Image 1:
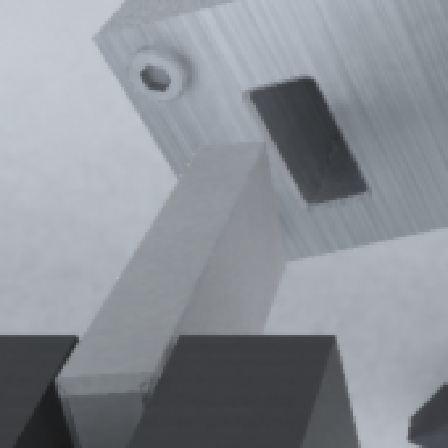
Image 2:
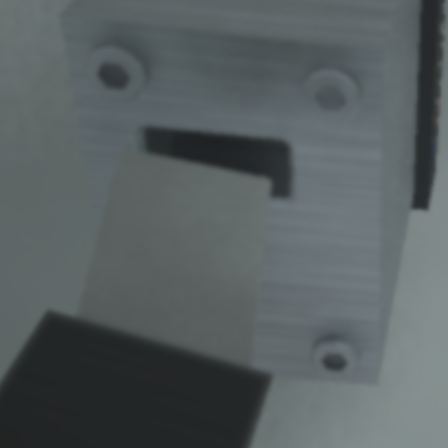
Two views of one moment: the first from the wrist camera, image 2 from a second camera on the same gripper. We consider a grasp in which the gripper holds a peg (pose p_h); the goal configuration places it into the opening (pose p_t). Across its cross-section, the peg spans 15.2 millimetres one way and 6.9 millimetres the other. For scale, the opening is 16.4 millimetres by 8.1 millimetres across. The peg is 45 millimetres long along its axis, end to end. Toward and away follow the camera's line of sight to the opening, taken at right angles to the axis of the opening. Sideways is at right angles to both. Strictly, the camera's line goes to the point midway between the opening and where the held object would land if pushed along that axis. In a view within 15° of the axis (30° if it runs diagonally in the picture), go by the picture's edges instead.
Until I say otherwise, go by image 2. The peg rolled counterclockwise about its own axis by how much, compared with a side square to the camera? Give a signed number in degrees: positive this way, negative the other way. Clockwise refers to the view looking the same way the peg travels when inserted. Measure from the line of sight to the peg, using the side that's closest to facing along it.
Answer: -2
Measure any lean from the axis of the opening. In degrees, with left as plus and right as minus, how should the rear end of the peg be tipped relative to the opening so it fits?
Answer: +10°
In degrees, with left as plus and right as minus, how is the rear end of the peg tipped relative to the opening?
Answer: -10°
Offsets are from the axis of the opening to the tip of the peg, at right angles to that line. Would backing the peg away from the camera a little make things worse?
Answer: No
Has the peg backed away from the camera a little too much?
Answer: No
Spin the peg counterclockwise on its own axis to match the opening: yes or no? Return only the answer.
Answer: Yes
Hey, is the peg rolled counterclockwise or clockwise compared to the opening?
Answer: Clockwise
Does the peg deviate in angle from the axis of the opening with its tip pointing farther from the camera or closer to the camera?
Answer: Closer
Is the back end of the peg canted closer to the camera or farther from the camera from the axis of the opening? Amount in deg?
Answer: 5 degrees farther
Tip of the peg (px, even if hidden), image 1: [245, 203]
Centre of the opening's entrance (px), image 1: [308, 146]
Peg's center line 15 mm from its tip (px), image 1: [214, 270]
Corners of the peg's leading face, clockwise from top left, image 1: [205, 144], [264, 142], [283, 259], [228, 262]
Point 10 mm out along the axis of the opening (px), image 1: [286, 195]
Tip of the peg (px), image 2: [193, 181]
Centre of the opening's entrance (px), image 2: [217, 167]
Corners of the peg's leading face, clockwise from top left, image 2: [125, 145], [267, 176], [256, 215], [118, 187]
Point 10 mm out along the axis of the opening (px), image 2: [194, 214]
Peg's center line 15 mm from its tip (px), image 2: [175, 283]
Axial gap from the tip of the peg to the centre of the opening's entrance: 10.5 mm
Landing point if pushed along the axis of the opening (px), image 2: [217, 133]
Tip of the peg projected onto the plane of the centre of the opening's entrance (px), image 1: [271, 152]
